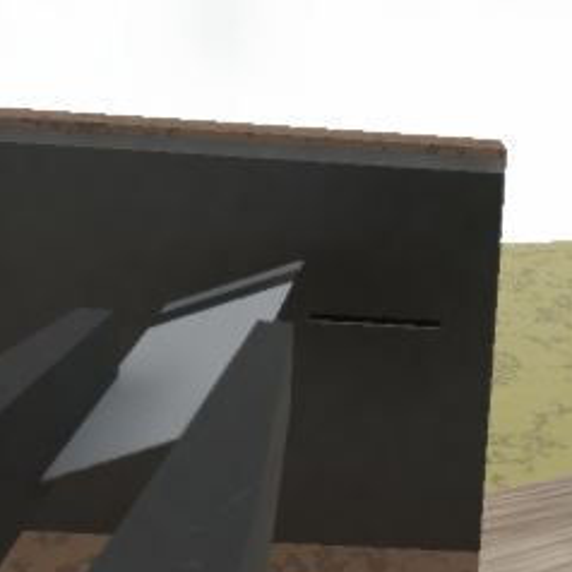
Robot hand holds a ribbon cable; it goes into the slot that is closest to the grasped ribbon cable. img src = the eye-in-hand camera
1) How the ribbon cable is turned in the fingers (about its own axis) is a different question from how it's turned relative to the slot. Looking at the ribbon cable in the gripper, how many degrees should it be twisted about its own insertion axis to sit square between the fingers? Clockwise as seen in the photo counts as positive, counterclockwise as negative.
23.2°
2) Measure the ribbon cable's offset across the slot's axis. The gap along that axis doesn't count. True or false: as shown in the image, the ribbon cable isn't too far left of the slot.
False
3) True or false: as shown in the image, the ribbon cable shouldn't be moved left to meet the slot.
True
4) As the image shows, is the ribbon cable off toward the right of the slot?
No
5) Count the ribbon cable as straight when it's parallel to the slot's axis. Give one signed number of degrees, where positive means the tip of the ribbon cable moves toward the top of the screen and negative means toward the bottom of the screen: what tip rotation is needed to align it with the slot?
-10.3
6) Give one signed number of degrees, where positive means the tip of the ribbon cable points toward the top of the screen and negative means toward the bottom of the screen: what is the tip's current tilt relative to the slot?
10.3
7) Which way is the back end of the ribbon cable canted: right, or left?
It's canted left.
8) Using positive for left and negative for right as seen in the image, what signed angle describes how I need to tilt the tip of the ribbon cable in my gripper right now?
2.9°
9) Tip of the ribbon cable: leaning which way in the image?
Right
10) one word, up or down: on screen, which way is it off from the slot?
up
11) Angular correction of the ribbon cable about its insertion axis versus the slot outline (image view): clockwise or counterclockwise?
clockwise
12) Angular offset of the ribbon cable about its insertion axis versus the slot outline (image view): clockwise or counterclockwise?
counterclockwise
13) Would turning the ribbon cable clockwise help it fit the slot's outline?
Yes.
